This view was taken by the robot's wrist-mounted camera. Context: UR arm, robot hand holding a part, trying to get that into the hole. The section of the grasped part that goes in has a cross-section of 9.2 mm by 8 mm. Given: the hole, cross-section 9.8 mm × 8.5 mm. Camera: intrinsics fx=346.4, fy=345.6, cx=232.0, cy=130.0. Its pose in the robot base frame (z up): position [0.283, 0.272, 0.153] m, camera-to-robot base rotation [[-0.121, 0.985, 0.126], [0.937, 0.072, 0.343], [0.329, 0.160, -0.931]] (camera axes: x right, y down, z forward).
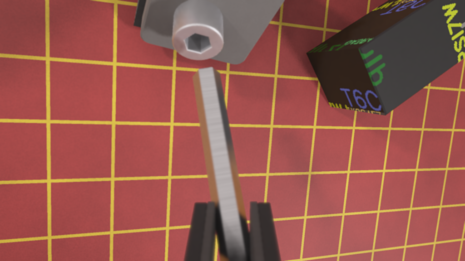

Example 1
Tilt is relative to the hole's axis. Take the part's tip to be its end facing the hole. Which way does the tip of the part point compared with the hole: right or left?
Left
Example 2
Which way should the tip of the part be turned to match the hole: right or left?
Right
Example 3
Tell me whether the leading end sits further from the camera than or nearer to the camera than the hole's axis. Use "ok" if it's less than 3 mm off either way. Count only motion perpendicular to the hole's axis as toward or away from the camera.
ok
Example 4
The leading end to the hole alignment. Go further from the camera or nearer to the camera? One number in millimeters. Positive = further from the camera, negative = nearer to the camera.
0
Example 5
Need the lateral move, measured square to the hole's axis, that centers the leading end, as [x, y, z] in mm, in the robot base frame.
[0.0, -2.9, -0.3]
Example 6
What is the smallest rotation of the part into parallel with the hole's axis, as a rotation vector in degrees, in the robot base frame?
[6, -5, -8]
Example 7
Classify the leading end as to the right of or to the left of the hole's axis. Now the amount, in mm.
Right, 3 mm
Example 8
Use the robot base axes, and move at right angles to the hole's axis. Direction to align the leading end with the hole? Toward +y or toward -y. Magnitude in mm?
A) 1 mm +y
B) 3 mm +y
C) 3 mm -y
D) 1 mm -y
C
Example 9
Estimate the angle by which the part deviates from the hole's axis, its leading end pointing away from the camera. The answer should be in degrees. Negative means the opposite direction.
-8
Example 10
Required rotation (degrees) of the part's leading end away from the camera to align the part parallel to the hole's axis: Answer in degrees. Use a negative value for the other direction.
8
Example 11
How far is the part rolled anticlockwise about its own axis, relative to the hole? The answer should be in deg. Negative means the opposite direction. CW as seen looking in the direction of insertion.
23
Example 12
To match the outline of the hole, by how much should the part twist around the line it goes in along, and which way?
Clockwise, 23°.
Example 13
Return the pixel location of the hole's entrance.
(198, 43)
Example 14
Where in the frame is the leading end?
(206, 73)
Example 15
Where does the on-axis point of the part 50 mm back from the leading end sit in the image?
(231, 225)
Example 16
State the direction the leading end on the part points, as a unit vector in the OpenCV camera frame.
[-0.17, -0.92, 0.35]
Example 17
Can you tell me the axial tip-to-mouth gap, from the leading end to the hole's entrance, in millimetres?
13 mm
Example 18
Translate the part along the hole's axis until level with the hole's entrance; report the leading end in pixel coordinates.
(206, 45)
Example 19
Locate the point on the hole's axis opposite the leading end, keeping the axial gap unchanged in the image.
(197, 72)
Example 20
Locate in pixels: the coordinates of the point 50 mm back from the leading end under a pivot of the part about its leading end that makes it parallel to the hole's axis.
(205, 223)
